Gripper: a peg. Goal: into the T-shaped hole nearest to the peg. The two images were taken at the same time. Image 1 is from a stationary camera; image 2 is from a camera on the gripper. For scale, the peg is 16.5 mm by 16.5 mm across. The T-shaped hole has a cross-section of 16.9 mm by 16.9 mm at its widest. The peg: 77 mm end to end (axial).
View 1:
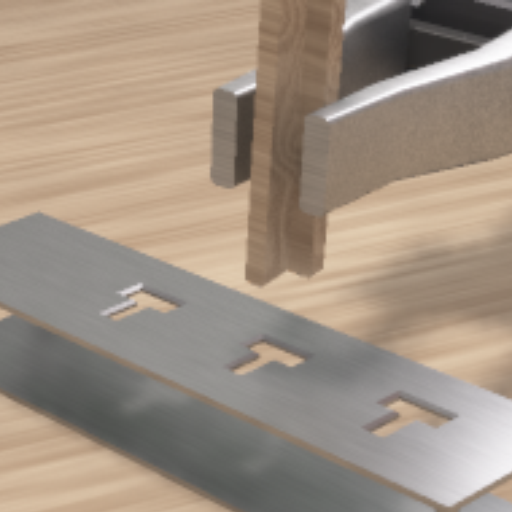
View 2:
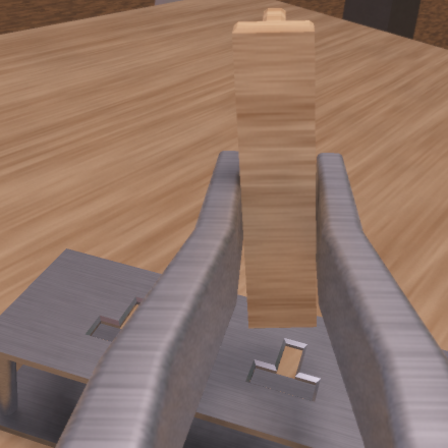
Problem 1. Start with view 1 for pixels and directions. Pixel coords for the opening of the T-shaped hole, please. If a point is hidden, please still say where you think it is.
x=260, y=357
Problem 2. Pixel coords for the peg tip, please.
x=273, y=273
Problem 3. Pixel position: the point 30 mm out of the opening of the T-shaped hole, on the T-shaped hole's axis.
x=251, y=237
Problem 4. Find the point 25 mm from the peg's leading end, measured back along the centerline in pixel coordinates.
x=280, y=171
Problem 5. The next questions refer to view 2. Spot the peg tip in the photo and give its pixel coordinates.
x=282, y=306
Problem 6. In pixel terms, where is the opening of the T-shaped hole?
x=288, y=365
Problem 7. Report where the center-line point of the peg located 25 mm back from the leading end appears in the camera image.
x=280, y=224
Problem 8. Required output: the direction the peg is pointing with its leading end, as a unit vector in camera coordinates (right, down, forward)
[0.02, 0.93, 0.37]
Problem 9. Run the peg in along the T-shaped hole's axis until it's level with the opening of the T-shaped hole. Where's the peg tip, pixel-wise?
x=273, y=369
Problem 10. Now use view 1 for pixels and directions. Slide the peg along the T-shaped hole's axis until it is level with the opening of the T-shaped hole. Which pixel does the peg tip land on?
x=279, y=357
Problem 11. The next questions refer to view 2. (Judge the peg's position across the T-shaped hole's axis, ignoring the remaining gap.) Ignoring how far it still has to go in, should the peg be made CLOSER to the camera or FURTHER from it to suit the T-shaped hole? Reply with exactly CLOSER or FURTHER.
FURTHER
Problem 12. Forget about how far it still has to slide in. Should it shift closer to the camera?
No
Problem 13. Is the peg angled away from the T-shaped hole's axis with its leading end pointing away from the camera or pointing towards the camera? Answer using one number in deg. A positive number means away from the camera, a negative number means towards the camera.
1
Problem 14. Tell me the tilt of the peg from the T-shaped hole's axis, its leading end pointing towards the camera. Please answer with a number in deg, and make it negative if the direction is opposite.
-1
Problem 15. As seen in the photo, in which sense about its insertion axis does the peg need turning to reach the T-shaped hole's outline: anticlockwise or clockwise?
clockwise
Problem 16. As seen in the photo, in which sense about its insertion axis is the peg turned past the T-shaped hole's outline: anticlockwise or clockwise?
anticlockwise
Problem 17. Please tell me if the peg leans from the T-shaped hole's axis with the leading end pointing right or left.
right
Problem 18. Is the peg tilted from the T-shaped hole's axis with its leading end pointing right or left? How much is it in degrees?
8 degrees right
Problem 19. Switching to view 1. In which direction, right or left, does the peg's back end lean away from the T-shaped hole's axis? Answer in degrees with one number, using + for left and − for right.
-7
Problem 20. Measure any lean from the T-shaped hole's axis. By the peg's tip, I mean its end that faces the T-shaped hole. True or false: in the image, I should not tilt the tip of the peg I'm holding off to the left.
True
